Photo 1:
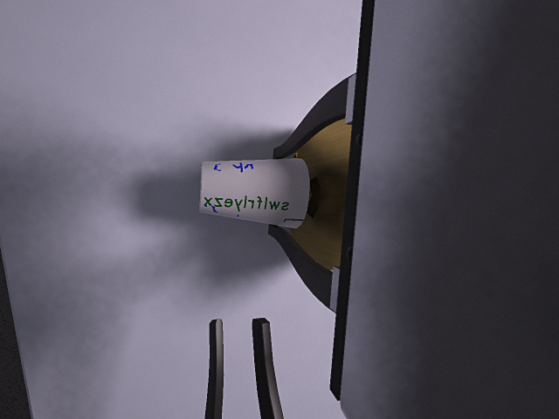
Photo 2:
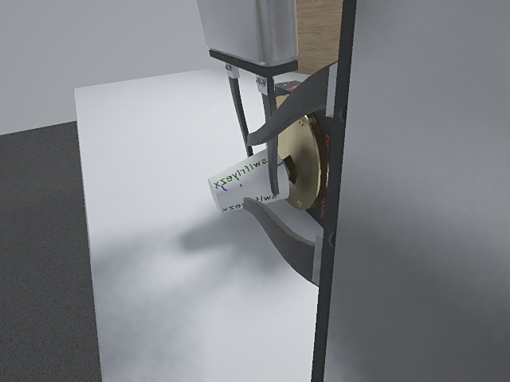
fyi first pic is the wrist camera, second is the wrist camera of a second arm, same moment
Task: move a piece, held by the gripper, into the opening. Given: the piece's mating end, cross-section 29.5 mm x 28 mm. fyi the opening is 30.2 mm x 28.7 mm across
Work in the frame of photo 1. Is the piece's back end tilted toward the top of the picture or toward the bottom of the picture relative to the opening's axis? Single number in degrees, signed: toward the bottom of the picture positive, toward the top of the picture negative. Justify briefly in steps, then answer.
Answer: Tip at x=304, y=194
50 mm back along its center line: x=240, y=189
If it were straight, that would be at x=241, y=188
The difference has a component of 1.3 px toward the bottom of the picture
At about 1.42 px/mm, that's 1.3 / 1.42 = 0.9 mm
Its back end leans asin(0.9 / 50) = 1° that way, so its tip points toward the top of the picture
Answer: 1

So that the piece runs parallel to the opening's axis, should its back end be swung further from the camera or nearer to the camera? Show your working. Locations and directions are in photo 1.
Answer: If it were straight, the piece would be seen about 60° from end-on
It's seen about 66° from end-on
Its back end leans 66 - 60 = 6° further from the camera, so its tip points nearer to the camera
Answer: Nearer
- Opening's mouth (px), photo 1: x=311, y=197
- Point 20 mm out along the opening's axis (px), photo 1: x=288, y=195
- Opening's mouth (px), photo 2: x=290, y=169
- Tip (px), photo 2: x=284, y=170
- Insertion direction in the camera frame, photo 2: [0.93, -0.25, 0.28]
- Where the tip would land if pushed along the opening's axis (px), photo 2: x=289, y=169
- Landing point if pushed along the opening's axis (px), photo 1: x=310, y=194

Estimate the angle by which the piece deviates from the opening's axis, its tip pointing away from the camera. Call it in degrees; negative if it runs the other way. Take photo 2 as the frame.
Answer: -2

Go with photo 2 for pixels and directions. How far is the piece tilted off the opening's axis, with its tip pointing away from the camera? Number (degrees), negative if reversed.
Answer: -2
